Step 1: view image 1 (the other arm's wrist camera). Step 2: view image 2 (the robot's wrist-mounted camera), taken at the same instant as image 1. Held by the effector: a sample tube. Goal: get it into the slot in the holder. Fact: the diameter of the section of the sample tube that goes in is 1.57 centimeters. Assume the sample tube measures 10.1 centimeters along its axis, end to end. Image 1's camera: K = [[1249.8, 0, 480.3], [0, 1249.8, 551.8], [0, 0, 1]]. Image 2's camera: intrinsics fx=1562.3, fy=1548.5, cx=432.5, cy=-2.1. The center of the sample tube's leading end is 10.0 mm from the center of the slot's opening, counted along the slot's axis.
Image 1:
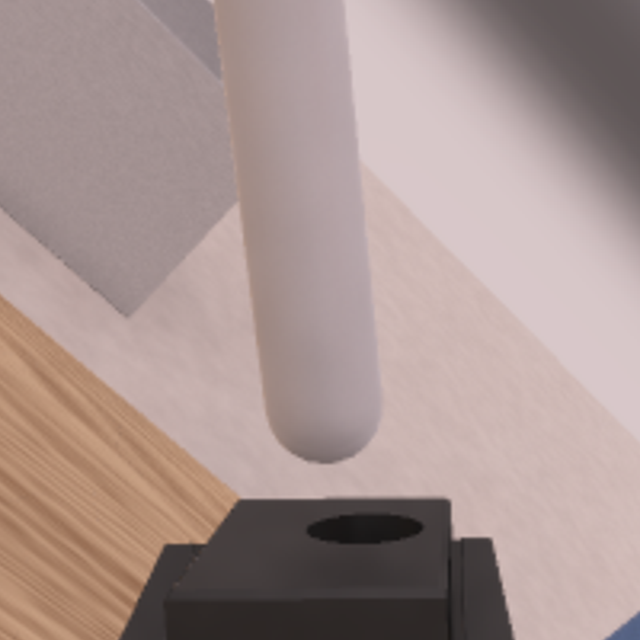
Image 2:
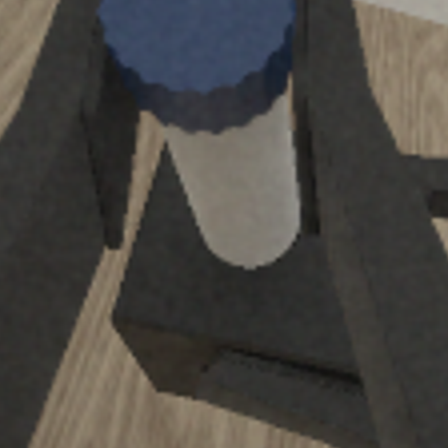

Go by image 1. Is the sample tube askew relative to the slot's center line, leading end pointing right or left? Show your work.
Leading end at (330, 460)
50 mm back along its center line: (286, 66)
If it were straight, that would be at (313, 66)
The difference has a component of 26.8 px left
At about 8.16 px/mm, that's 26.8 / 8.16 = 3.3 mm
Its tail end leans asin(3.3 / 50) = 4° that way, so its leading end points right
So: right
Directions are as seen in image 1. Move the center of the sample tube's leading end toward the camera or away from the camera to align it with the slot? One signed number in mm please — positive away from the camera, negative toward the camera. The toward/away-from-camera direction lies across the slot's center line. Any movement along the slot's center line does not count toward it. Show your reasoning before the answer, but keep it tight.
Image 1: leading end at (330, 460), slot at (365, 528)
Image 2: leading end at (252, 227), slot at (254, 219)
Let g be the gap along the axis, d the offset away from image 1's camera, and s the offset to the right in image 1
s ≈ -4.4 mm
In image 1 it looks 9.3 mm out along the axis: 0.97 g + 0.26 d = 9.3
In image 2 it looks -0.5 mm across the axis (right is positive): -0.92 d + 0.39 s = -0.5
Solving: g = 9.9 mm, d = -1.3 mm
So: 1.3
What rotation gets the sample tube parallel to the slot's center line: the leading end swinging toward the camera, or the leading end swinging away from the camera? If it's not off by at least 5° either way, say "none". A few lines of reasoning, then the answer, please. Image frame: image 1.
If it were straight, the sample tube would be seen about 78° from end-on
It's seen about 76° from end-on
Its tail end leans 78 - 76 = 2° toward the camera, so its leading end points away from the camera
So: none
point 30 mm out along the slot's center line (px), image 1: (357, 309)
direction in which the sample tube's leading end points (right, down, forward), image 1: [0.07, 0.95, 0.32]
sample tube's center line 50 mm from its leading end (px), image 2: (231, 141)
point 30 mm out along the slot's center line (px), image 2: (238, 159)
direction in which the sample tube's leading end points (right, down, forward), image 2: [-0.05, 0.37, 0.93]
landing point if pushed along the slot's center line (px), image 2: (257, 245)
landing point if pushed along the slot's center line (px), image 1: (333, 531)
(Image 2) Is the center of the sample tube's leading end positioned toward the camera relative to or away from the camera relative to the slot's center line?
toward
